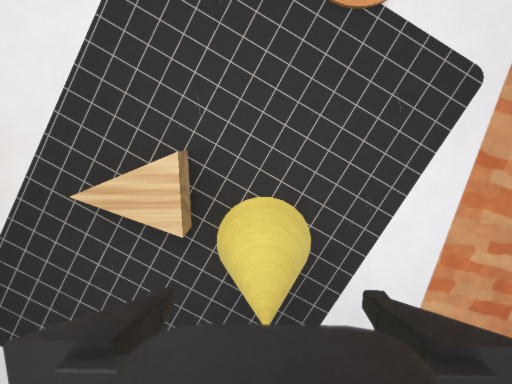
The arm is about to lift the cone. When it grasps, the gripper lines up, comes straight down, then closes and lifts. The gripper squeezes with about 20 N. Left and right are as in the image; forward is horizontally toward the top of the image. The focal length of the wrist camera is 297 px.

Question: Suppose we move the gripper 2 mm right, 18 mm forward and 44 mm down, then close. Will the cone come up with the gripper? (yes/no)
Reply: no

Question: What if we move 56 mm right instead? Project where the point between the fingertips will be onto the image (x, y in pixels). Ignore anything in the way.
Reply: (405, 299)

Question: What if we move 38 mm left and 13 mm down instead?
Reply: (184, 282)

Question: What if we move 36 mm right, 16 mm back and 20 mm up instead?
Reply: (372, 370)

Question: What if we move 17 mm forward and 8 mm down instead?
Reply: (267, 252)
